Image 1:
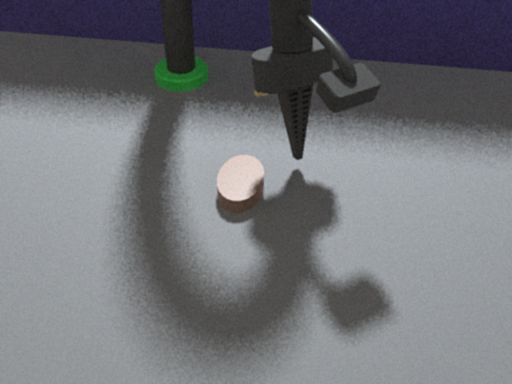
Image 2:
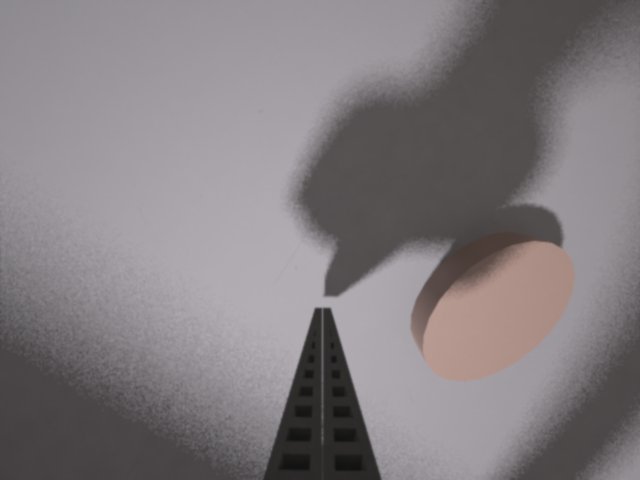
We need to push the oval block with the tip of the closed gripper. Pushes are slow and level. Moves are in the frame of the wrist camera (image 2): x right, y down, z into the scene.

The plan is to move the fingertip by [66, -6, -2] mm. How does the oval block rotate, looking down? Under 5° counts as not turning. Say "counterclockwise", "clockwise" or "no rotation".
no rotation
